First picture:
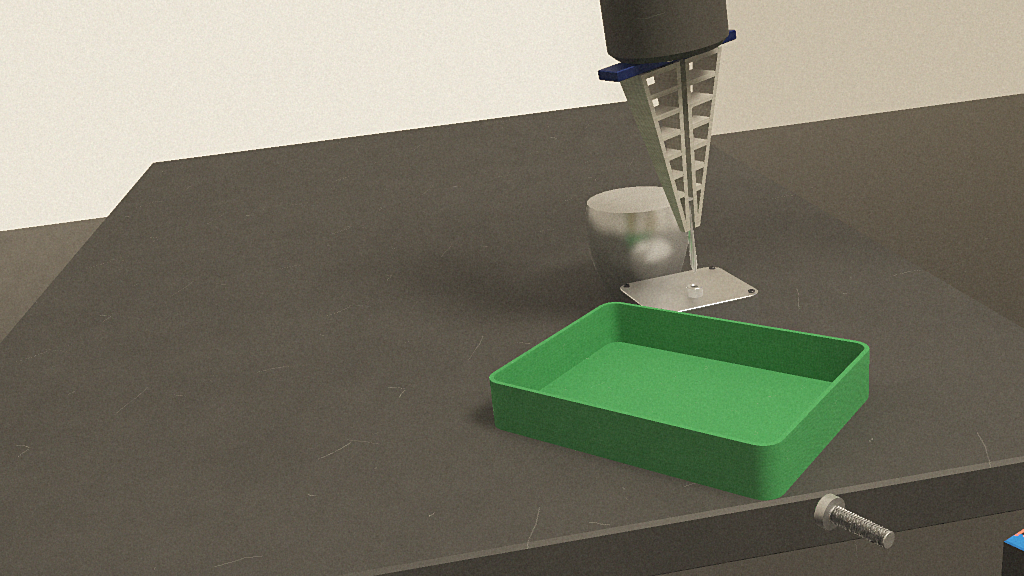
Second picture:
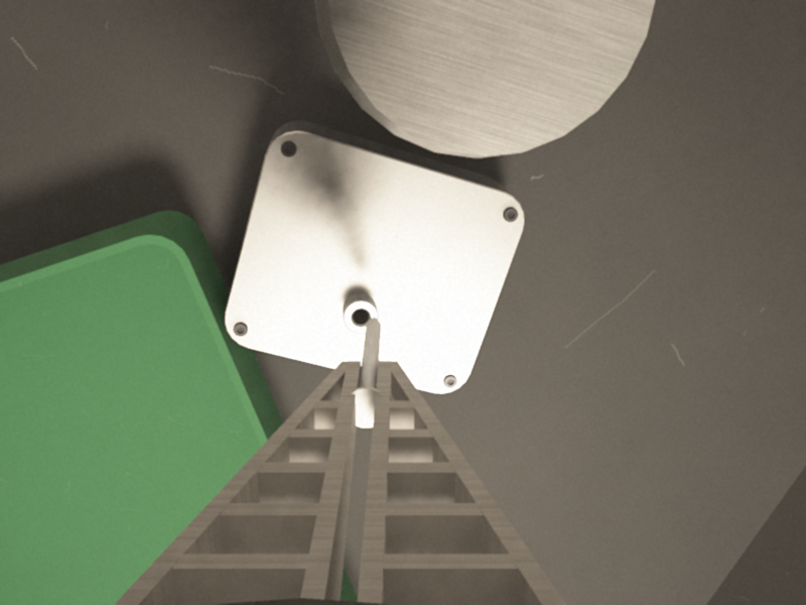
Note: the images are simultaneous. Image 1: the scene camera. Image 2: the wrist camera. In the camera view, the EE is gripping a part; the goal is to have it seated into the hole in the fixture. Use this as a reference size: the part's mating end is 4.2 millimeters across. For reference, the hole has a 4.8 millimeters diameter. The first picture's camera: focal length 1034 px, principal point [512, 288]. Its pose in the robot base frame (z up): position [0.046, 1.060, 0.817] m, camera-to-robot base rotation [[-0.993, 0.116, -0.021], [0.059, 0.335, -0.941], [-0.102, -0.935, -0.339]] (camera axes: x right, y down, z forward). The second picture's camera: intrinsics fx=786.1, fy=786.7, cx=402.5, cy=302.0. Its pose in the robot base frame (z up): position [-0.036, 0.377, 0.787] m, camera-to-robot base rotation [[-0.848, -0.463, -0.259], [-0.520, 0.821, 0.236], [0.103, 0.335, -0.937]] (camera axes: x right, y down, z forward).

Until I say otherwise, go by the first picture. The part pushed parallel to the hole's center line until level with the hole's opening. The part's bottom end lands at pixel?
[695, 283]

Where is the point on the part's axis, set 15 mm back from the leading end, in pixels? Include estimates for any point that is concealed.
[692, 252]

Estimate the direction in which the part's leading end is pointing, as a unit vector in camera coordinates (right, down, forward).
[0.18, 0.90, 0.40]

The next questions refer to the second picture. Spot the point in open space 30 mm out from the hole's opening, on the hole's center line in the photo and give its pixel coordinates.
[367, 360]

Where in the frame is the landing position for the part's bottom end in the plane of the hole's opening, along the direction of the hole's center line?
[372, 309]

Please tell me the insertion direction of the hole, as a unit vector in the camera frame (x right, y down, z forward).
[-0.10, -0.33, 0.94]

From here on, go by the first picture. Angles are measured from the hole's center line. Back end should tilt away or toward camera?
away

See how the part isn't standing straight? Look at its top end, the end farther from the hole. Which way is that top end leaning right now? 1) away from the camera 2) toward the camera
2

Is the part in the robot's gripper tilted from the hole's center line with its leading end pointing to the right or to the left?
Right

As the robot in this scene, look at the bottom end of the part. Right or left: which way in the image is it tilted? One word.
right

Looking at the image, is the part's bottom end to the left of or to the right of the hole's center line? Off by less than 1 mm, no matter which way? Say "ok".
ok

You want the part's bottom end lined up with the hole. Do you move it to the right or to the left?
Left

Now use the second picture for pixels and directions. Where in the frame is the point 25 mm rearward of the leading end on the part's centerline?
[370, 354]

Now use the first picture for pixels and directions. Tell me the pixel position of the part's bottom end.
[695, 273]

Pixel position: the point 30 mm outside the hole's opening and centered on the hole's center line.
[692, 241]

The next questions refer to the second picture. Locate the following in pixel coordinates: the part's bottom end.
[374, 317]

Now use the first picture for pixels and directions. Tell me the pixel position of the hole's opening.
[694, 285]

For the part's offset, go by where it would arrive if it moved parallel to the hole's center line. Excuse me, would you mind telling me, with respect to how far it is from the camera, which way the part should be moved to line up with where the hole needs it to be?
Nearer the camera

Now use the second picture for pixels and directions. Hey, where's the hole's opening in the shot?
[360, 317]

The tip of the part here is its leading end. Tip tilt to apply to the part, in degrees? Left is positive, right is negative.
+6°

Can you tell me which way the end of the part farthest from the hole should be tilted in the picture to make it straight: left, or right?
Right
